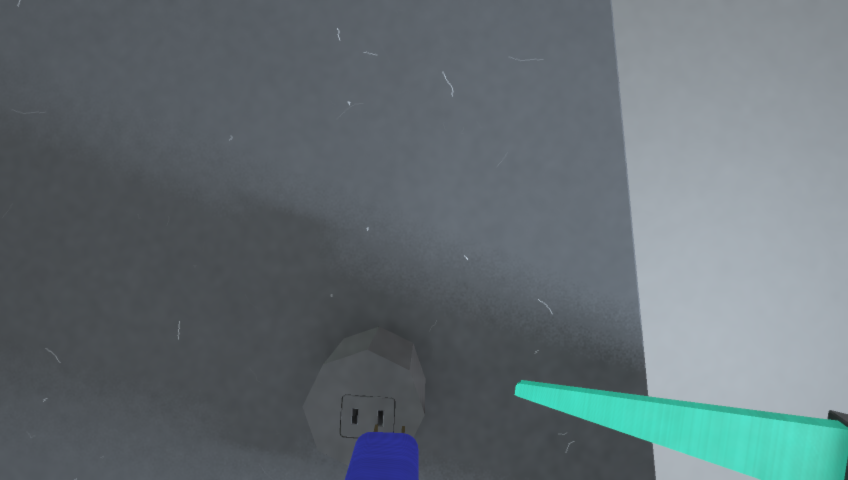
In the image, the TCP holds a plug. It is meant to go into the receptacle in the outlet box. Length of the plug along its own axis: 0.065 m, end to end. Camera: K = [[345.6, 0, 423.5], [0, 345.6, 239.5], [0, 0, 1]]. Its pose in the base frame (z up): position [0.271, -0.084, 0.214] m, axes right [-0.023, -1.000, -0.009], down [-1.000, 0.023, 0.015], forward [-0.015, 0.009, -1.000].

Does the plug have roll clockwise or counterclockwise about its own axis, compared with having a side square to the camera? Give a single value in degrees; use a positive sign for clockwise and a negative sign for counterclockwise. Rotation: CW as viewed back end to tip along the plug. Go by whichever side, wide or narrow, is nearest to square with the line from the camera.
-4.5
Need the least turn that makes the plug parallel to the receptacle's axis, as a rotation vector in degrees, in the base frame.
[-2, -1, 0]
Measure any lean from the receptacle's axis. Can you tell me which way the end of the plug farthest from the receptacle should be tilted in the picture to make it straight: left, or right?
Left
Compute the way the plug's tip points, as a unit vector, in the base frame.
[-0.02, 0.03, -1.00]
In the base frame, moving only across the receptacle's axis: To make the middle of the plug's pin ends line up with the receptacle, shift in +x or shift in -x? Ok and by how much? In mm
+x, 3 mm
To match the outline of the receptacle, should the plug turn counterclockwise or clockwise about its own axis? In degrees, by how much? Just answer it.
clockwise, 0.3 degrees
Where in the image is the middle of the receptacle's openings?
[367, 417]
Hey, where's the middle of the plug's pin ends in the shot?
[389, 431]
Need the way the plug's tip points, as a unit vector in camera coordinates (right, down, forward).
[-0.02, 0.00, 1.00]
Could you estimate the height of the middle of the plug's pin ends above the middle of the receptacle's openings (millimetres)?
8 mm
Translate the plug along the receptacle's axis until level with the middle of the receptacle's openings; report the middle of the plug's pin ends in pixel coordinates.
[391, 422]
